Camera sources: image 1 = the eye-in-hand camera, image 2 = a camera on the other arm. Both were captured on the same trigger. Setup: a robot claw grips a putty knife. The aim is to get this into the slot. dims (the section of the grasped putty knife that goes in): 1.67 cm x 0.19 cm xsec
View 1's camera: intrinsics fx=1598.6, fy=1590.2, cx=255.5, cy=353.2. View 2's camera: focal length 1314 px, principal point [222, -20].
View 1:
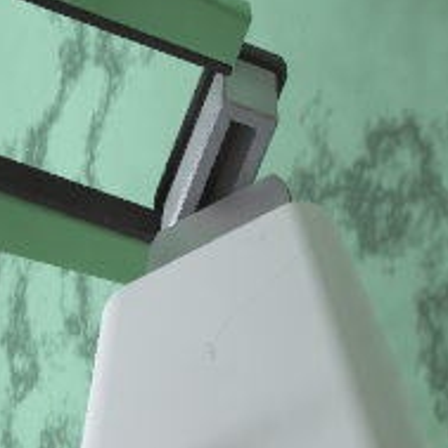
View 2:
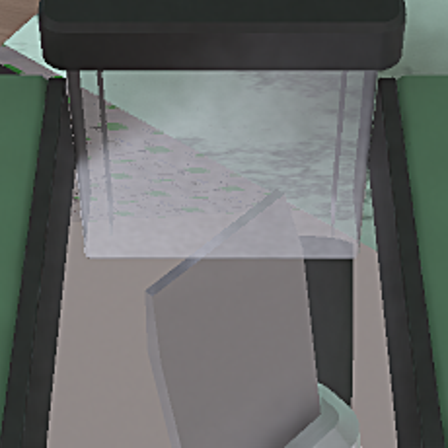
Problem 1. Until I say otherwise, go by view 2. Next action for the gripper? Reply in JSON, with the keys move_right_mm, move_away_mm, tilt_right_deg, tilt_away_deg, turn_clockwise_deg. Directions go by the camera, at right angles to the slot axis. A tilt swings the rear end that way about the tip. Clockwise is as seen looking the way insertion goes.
{"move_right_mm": 0.4, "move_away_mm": -0.4, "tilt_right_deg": -6, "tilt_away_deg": 0, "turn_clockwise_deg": -41}
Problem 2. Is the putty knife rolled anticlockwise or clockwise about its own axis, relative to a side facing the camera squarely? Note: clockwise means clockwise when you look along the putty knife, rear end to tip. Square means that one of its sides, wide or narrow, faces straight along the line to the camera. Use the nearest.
clockwise
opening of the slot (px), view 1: [215, 194]
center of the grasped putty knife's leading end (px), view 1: [217, 205]
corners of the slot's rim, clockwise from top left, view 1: [230, 119], [257, 129], [201, 267], [175, 257]
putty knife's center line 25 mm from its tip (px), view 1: [223, 259]
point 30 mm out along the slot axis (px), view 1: [210, 287]
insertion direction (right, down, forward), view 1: [0.00, -0.40, 0.92]
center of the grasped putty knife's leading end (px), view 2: [216, 240]
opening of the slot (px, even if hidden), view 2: [222, 226]
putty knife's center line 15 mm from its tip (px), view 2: [235, 344]
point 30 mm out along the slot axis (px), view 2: [222, 425]
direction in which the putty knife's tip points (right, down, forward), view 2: [-0.11, -0.76, -0.64]
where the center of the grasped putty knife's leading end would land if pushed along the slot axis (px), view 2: [216, 221]
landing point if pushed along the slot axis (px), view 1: [218, 199]
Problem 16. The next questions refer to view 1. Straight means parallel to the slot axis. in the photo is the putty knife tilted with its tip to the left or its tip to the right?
left
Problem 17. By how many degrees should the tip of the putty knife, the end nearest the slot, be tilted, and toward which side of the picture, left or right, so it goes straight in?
2.1° to the right
